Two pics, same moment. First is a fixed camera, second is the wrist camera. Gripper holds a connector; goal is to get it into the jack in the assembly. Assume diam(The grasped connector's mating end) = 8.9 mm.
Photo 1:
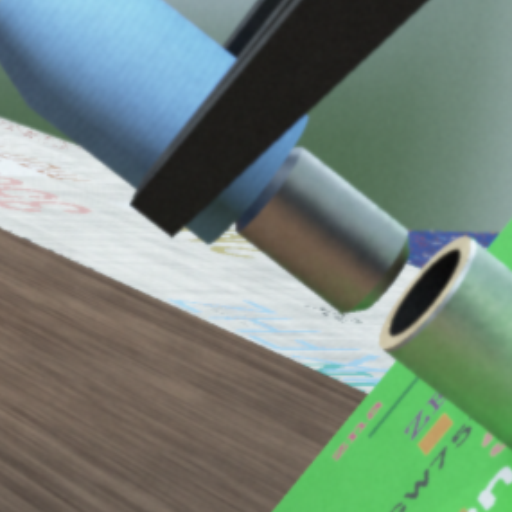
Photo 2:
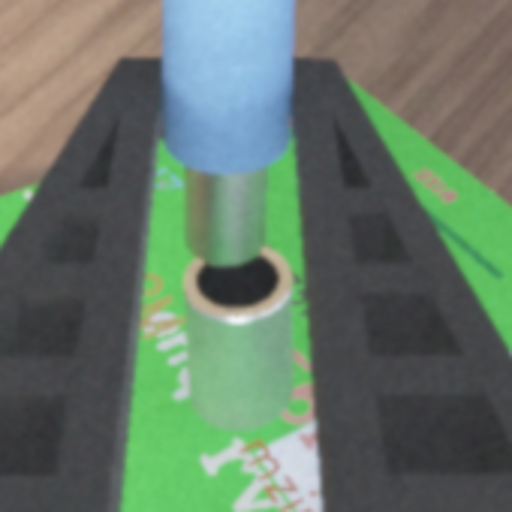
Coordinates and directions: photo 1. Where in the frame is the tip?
[385, 281]
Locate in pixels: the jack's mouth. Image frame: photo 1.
[424, 292]
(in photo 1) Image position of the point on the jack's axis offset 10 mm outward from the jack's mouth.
[334, 221]
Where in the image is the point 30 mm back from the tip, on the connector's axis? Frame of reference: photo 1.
[105, 61]
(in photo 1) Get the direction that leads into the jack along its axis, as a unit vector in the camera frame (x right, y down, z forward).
[0.79, 0.57, 0.21]
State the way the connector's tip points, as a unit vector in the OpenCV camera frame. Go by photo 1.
[0.79, 0.58, 0.17]
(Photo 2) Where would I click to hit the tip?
[225, 248]
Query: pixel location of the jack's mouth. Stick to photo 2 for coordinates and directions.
[237, 278]
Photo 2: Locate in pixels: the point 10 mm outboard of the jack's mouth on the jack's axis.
[235, 201]
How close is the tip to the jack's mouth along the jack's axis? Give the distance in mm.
3.5 mm
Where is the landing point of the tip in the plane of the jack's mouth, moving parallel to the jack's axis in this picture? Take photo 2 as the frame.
[225, 275]
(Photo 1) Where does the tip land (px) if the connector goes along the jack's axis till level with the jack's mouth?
[417, 306]
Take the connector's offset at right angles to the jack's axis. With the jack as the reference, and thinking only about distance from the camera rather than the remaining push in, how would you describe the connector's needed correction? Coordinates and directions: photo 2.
Closer to the camera
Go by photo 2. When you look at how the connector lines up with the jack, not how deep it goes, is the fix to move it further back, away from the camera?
No
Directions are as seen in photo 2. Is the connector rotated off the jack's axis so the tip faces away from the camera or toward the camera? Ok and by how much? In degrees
toward, 1°
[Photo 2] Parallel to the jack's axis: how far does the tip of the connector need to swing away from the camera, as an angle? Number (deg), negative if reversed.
1
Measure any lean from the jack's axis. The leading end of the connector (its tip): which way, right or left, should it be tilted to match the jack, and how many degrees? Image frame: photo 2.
Right, 2°
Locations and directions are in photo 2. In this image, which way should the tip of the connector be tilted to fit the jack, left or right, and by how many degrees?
Right, 2 degrees
